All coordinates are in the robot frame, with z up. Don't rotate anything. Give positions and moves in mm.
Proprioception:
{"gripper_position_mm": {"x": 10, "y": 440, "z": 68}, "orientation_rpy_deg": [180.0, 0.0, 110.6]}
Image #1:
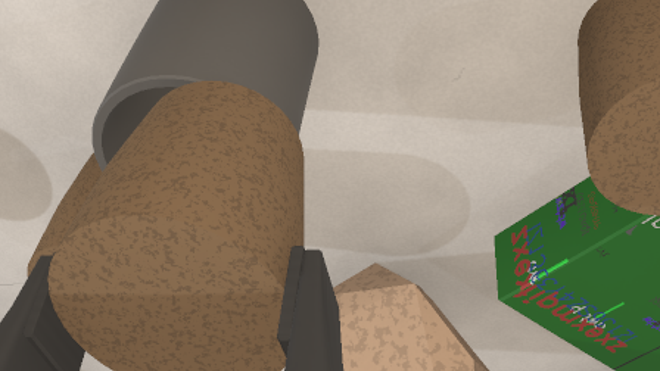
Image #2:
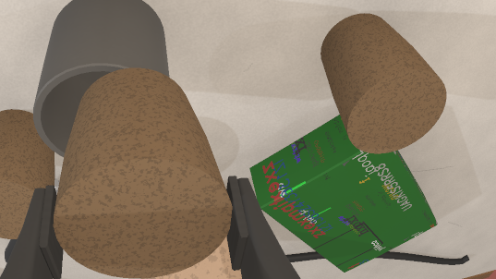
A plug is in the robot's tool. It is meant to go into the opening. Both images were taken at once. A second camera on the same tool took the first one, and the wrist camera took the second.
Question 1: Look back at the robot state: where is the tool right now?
{"x": 10, "y": 440, "z": 68}

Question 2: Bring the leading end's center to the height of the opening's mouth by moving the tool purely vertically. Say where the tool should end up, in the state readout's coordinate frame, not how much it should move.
{"x": 10, "y": 440, "z": 65}

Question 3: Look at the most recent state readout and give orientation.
[180.0, 0.0, 110.6]
